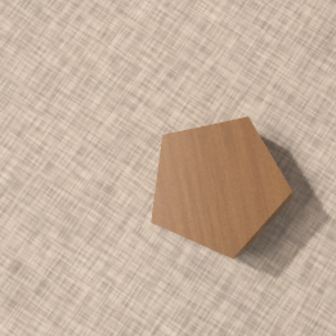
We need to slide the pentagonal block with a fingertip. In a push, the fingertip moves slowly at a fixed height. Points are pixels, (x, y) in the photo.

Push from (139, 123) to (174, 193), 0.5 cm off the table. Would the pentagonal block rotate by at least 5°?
Yes
